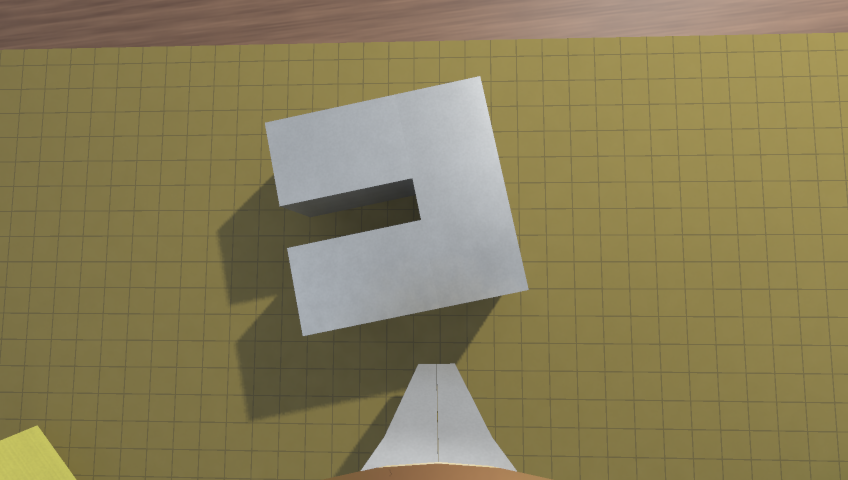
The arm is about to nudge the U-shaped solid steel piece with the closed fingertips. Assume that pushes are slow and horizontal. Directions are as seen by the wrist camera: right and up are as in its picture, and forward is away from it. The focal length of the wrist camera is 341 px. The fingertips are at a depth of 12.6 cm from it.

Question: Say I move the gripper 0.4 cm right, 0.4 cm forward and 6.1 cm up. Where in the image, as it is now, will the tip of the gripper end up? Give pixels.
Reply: (446, 207)

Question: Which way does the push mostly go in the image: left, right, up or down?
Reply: up

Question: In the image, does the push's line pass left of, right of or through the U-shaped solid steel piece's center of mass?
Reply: Right of it

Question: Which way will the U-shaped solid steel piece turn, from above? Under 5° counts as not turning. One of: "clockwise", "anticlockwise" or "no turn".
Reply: anticlockwise

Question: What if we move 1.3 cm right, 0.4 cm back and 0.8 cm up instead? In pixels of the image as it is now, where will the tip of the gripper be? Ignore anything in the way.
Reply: (472, 352)
